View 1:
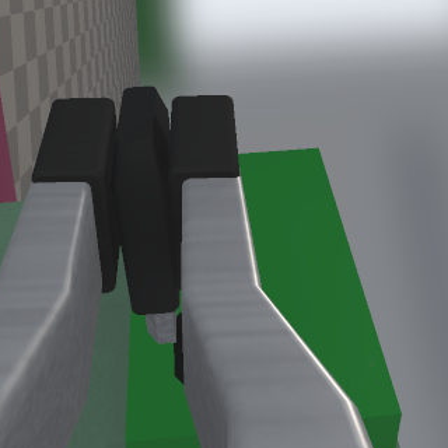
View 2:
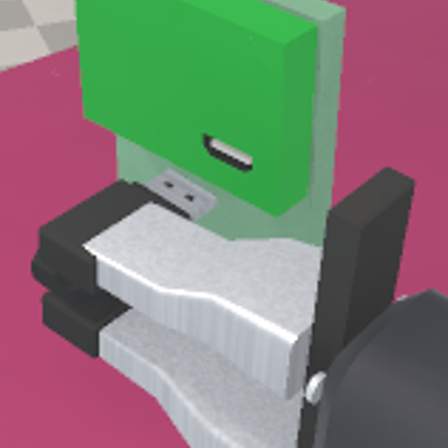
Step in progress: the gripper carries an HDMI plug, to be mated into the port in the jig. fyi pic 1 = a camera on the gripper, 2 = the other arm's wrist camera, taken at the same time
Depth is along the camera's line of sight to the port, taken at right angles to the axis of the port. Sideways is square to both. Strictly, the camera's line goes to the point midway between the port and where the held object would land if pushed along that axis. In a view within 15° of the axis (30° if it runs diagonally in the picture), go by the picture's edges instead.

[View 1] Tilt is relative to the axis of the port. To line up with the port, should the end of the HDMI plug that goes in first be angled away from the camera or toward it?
away
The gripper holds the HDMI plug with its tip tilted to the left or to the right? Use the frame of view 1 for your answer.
The tip is tilted to the right.
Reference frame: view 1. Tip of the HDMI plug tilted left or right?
Right
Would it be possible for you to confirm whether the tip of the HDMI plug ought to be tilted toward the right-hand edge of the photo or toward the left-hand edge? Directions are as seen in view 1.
It ought to be tilted toward the left-hand edge.
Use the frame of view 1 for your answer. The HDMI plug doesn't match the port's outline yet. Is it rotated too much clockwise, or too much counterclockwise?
It's rotated too much clockwise.
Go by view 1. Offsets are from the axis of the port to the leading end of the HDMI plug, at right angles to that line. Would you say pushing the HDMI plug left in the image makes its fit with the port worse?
Yes
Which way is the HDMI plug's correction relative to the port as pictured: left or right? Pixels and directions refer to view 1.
Right
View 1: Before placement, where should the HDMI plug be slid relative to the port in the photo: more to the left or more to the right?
It should be slid more to the right.
